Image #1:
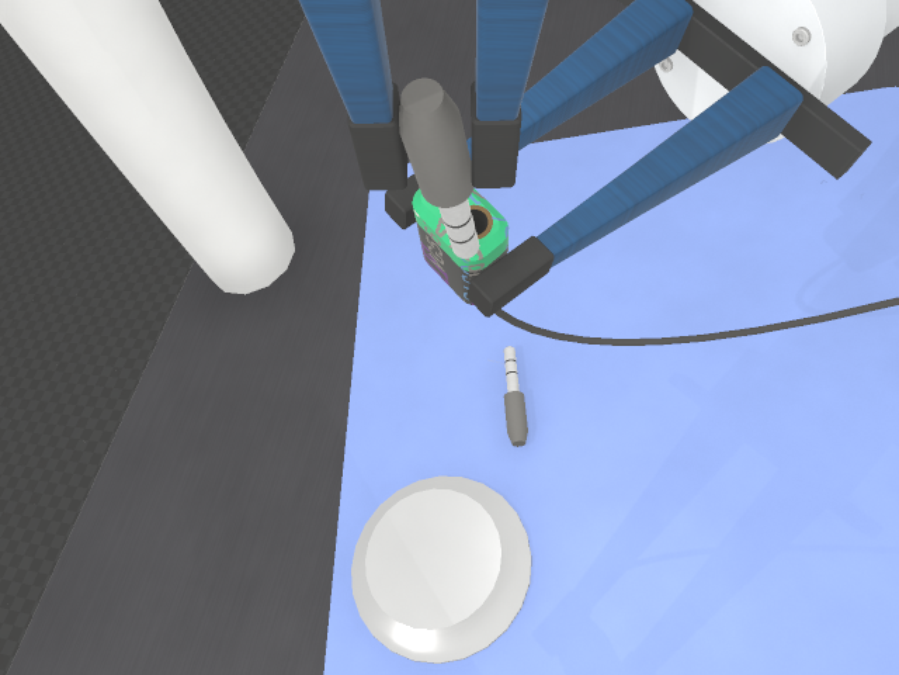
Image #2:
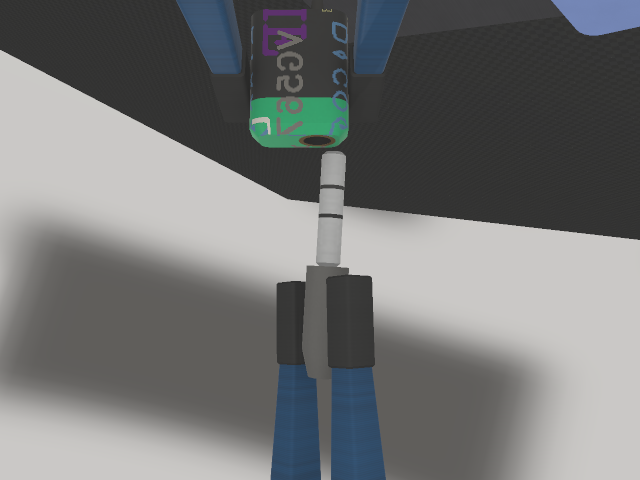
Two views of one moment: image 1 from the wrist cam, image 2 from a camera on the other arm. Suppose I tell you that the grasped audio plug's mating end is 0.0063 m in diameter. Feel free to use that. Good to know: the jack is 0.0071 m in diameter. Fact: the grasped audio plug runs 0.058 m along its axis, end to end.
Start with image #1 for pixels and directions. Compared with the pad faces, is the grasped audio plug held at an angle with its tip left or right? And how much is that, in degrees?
Right, 7°
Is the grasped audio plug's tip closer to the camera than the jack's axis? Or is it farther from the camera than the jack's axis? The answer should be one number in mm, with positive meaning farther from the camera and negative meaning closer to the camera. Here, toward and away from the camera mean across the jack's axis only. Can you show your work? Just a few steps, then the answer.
Image #1: tip at [466, 248], jack at [473, 222]
Image #2: tip at [334, 152], jack at [317, 140]
Let g be the gap along the axis, d the offset away from image #1's camera, and s the offset to the right in image #1
s ≈ -2.1 mm
In image #1 it looks -5.8 mm out along the axis: 0.46 g + 0.89 d + 0.01 s = -5.8
In image #2 it looks 3.1 mm out along the axis: 0.95 g - 0.18 d - 0.24 s = 3.1
Solving: g = 1.4 mm, d = -7.2 mm
=> -7.2
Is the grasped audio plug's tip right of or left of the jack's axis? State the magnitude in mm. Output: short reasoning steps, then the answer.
Tip at [466, 248], jack at [473, 222]
Gap along the axis ≈ 1.3 mm
Pushed straight in, it lands at [466, 250]
Its miss has a component of 8.8 px left
Scale that way ≈ 4.22 px/mm
Offset = 8.8 / 4.22 = 2.1 mm
=> Left, 2.1 mm
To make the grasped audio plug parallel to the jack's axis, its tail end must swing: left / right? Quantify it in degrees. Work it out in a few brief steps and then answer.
Tip at [466, 248]
50 mm back along its center line: [430, 125]
If it were straight, that would be at [455, 123]
The difference has a component of 25.3 px left
At about 5.75 px/mm, that's 25.3 / 5.75 = 4.4 mm
Its tail end leans asin(4.4 / 50) = 5° that way, so its tip points right
=> Right, 5°
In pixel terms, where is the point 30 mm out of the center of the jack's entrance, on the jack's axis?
[469, 153]
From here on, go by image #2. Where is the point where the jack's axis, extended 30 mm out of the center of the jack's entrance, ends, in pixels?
[317, 259]
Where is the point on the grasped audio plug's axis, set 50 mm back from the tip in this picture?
[323, 344]
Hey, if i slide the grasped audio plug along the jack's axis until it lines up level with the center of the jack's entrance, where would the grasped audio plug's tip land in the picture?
[334, 147]
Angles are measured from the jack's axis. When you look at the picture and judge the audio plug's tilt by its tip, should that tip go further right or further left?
The tip should go further left.
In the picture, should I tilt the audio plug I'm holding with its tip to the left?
Yes
